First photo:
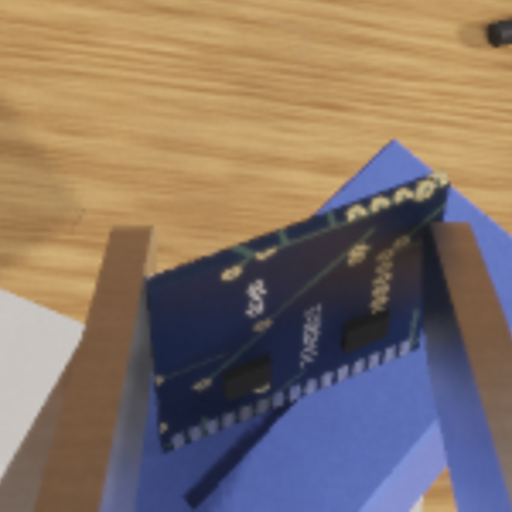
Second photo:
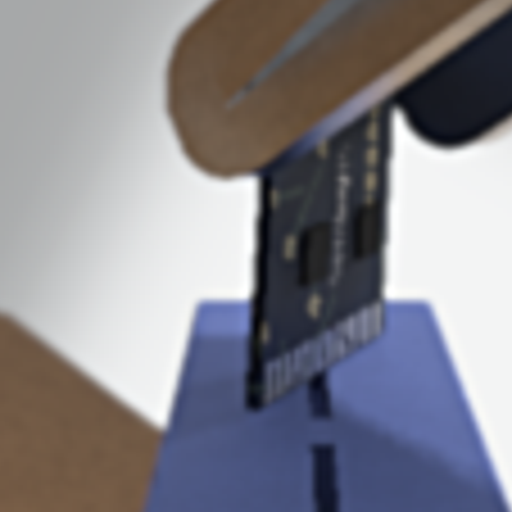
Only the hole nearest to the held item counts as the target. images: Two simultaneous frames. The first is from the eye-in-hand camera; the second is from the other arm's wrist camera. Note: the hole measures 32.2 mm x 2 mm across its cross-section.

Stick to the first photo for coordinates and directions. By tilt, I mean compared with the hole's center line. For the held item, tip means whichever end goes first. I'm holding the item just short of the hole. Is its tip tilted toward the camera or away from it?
Away from the camera.
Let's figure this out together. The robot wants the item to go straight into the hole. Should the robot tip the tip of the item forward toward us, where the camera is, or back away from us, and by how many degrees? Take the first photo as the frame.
Forward toward us, 3 degrees.
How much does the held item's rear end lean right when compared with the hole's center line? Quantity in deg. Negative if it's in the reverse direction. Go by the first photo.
1
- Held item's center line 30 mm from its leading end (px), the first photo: (299, 269)
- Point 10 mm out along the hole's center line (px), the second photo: (318, 270)
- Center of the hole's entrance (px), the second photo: (317, 372)
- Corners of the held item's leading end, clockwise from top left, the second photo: (243, 409), (369, 332), (383, 335), (259, 412)
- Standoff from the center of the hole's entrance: 0.3 mm
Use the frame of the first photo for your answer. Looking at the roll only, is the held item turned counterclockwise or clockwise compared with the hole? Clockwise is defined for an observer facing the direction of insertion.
Clockwise
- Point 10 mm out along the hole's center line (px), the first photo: (292, 350)
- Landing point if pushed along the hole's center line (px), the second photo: (319, 372)
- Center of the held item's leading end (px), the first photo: (292, 393)
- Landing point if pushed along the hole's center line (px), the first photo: (292, 394)
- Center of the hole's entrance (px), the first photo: (291, 393)
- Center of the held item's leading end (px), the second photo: (319, 369)
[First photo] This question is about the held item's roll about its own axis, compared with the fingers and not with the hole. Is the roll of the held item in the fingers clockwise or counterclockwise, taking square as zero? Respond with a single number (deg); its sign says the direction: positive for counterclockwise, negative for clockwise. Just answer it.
20
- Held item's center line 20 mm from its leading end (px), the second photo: (330, 167)
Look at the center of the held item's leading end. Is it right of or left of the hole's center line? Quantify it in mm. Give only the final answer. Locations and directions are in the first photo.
Right, 0.1 mm
